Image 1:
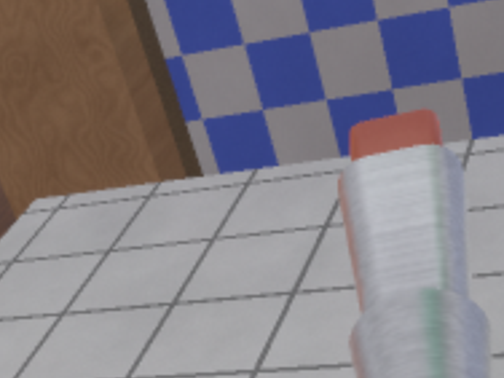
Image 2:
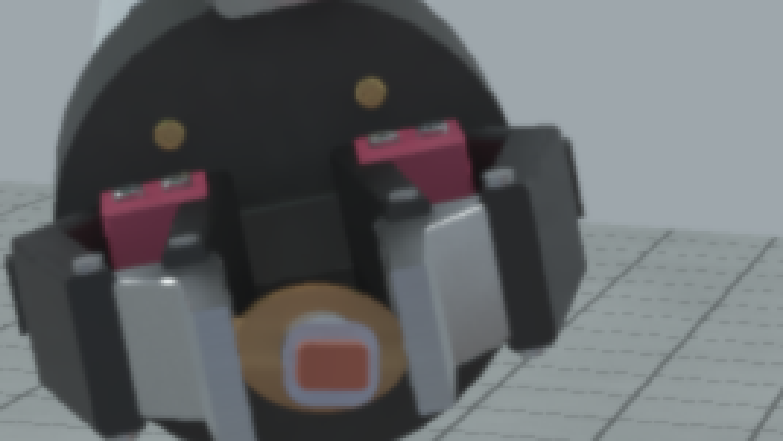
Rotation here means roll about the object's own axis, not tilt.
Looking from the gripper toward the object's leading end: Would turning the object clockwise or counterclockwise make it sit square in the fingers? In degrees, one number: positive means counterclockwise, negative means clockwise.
-12.3
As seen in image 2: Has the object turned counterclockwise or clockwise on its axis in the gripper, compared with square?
Clockwise
